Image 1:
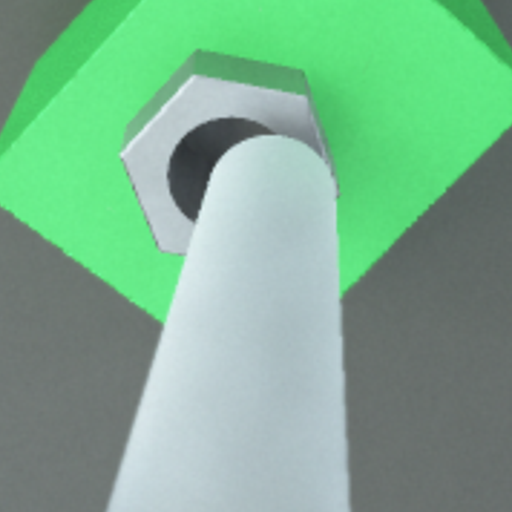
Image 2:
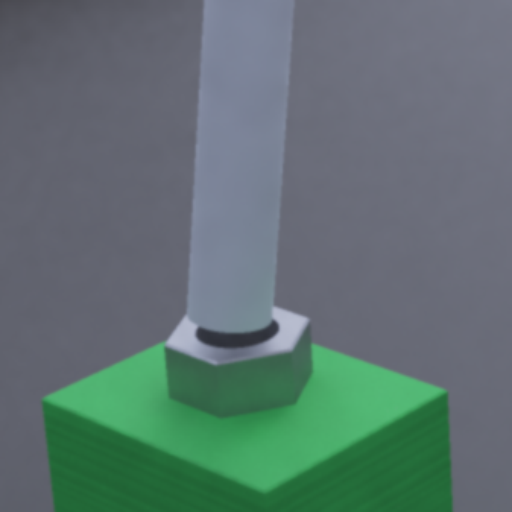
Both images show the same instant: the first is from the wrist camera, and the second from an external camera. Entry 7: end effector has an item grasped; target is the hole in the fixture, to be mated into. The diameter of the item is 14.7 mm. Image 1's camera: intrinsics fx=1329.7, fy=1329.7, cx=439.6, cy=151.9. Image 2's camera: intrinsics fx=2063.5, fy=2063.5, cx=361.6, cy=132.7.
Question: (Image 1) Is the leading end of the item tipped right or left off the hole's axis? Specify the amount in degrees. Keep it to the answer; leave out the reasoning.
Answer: Right, 3°
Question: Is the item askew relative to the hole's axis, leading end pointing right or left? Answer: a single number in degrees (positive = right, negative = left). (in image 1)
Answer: 3
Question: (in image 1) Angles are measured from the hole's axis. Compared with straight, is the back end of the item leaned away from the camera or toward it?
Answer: Toward the camera
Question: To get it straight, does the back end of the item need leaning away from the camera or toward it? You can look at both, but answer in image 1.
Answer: Away from the camera
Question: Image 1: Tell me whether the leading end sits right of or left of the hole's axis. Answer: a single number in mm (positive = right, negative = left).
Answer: 4.7
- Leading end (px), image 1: [271, 197]
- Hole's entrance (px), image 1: [231, 176]
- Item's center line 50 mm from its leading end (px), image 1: [249, 369]
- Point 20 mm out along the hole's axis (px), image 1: [229, 249]
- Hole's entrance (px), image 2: [237, 330]
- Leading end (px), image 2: [229, 316]
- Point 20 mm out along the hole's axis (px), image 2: [229, 223]
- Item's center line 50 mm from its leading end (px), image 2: [247, 33]
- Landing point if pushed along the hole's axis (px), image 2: [231, 341]
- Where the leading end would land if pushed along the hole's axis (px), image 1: [271, 181]
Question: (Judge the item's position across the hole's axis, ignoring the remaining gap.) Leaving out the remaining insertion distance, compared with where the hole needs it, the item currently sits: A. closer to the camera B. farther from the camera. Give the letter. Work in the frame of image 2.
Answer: A
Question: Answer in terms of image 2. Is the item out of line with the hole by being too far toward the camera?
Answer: Yes
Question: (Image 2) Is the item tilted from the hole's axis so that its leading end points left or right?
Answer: Left
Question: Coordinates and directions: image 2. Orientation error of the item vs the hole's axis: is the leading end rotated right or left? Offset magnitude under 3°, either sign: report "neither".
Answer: Left
